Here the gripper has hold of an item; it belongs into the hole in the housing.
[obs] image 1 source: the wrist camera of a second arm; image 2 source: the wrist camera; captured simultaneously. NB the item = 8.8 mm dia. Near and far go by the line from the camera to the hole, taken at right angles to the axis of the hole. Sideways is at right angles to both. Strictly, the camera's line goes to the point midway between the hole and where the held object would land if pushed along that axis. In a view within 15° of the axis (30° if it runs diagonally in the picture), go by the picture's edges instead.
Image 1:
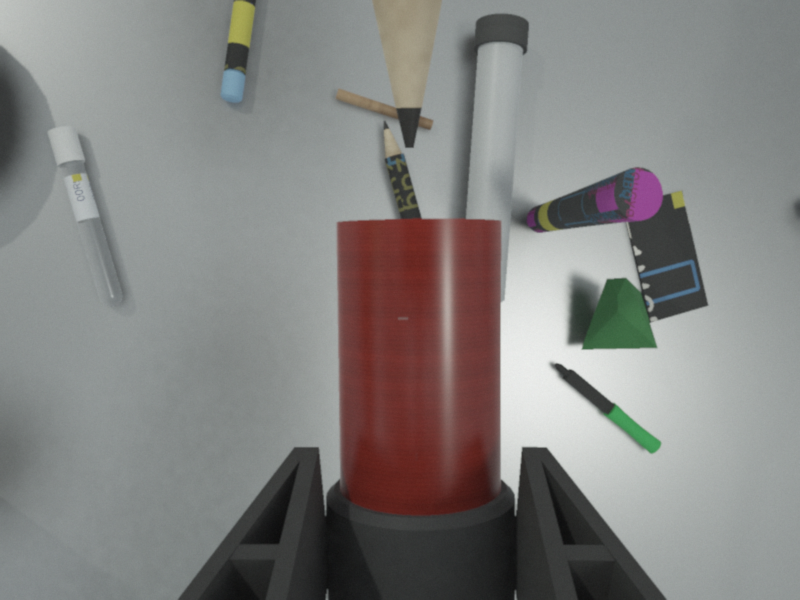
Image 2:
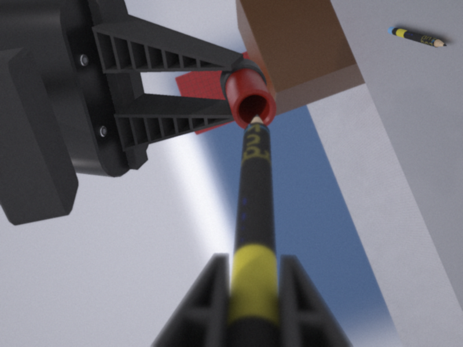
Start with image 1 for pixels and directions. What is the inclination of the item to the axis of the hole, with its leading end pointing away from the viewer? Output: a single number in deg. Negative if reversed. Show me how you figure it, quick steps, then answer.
Leading end at (409, 147)
10 mm back along its center line: (407, 44)
If it were straight, that would be at (408, 47)
The difference has a component of 4.7 px toward the viewer
At about 2.82 px/mm, that's 4.7 / 2.82 = 1.7 mm
Its back end leans asin(1.7 / 10) = 10° that way, so its leading end points away from the viewer
Answer: 10

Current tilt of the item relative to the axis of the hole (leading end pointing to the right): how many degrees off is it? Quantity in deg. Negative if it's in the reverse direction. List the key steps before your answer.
Leading end at (409, 147)
10 mm back along its center line: (407, 44)
If it were straight, that would be at (408, 47)
The difference has a component of 0.7 px to the left
At about 10.0 px/mm, that's 0.7 / 10.0 = 0.1 mm
Its back end leans asin(0.1 / 10) = 1° that way, so its leading end points to the right
Answer: 1
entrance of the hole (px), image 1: (418, 222)
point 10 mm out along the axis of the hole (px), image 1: (417, 123)
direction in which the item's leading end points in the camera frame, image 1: [0.02, 0.97, 0.24]
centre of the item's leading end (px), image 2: (257, 116)
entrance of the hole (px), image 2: (254, 110)
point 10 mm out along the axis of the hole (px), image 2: (258, 120)
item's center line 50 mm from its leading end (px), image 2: (255, 190)
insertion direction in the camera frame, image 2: [-0.11, -0.49, 0.86]
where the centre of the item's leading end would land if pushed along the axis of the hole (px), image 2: (253, 108)
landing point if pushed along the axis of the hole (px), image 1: (409, 222)
